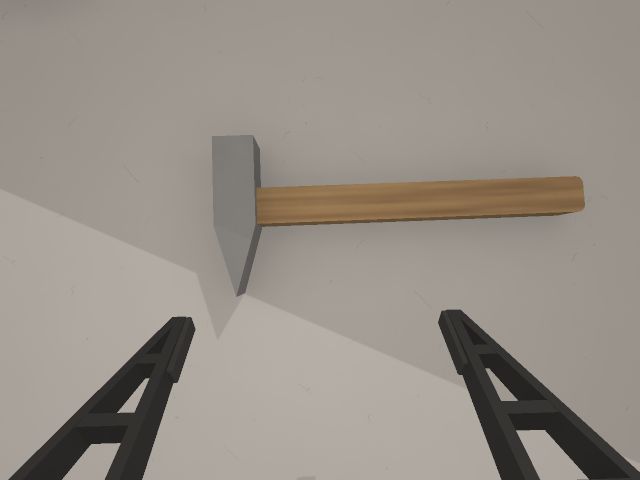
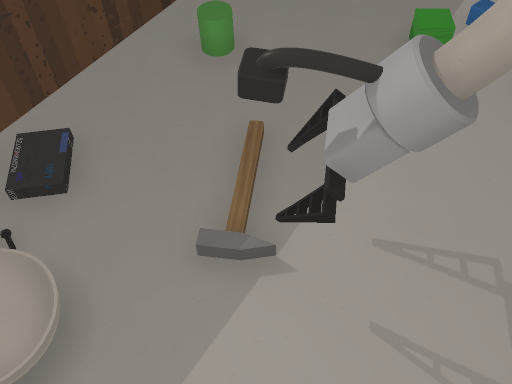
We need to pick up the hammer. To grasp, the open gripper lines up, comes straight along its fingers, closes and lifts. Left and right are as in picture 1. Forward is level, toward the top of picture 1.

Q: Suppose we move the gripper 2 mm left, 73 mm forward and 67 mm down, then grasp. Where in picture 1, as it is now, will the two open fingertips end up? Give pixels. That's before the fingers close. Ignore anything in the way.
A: (239, 161) and (387, 158)

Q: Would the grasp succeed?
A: No.

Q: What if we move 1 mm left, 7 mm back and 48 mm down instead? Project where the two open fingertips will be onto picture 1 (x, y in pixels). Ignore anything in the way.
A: (229, 318) and (399, 313)

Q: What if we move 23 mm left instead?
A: (120, 322) and (367, 316)

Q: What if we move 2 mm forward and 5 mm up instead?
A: (188, 318) and (444, 311)

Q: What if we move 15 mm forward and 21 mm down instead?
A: (214, 273) and (418, 268)

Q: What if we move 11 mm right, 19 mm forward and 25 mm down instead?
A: (244, 262) and (441, 257)

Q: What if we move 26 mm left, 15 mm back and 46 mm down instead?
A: (172, 338) and (346, 333)

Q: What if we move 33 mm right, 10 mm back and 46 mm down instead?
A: (301, 326) and (474, 322)

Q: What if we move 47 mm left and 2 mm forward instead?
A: (47, 315) and (295, 309)
